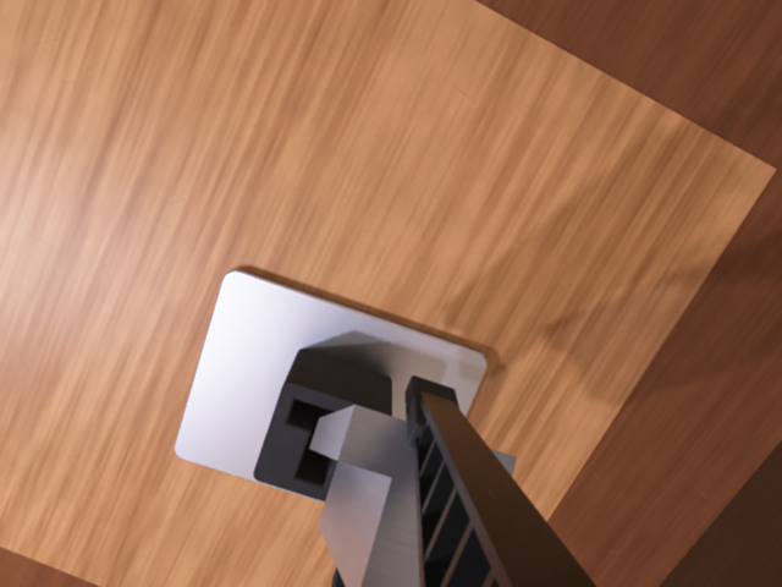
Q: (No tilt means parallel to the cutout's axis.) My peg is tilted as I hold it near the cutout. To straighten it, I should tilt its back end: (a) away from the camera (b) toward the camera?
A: a
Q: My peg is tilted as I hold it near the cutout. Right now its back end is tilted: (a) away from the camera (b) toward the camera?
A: b
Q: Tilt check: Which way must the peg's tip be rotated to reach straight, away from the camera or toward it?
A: The tip must be rotated 29° toward the camera.
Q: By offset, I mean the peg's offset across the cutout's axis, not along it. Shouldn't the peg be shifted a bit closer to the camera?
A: No
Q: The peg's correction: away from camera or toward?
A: Away from the camera.
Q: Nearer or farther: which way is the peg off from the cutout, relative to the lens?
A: Nearer
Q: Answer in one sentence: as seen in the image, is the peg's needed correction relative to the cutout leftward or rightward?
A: Its needed correction is leftward.
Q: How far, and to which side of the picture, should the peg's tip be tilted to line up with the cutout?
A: 6° to the right
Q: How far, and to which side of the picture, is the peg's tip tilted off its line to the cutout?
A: 6° to the left
